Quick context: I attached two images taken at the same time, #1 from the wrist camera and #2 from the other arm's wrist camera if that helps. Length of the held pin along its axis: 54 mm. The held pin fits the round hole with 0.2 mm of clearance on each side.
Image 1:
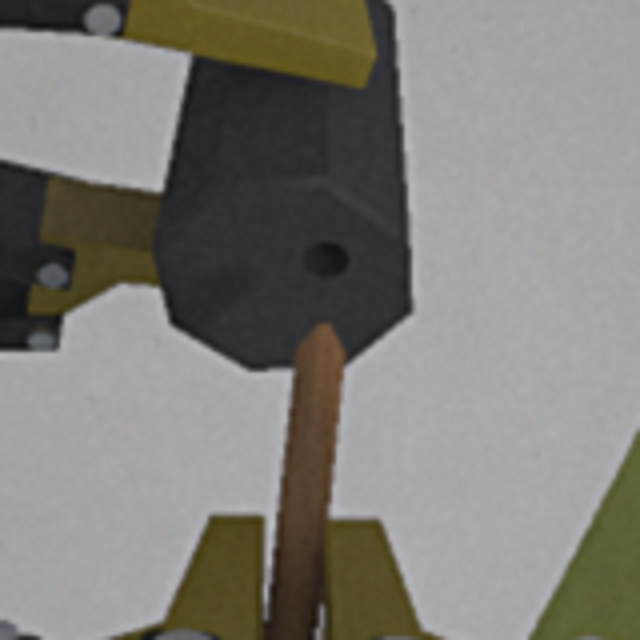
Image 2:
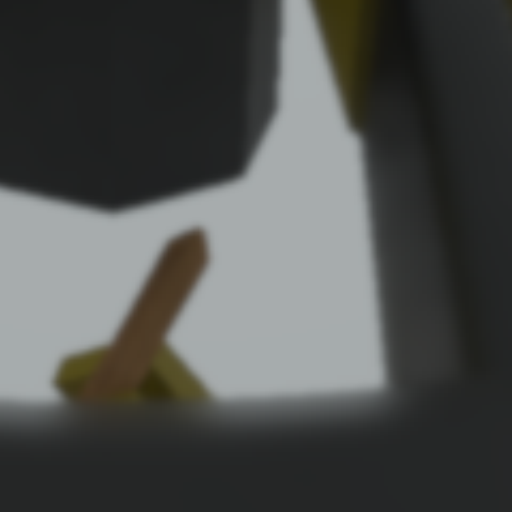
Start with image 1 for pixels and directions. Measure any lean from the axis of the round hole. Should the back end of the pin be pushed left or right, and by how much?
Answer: Right, 4.6°
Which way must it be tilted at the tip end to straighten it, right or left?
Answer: left
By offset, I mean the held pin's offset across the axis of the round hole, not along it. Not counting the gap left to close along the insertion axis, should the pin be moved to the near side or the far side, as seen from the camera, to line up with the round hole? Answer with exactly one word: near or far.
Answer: far
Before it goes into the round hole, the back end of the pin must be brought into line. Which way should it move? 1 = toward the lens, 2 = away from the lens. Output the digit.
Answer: 1
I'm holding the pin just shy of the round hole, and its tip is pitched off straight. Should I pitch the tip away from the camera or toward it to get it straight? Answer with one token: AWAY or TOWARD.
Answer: AWAY
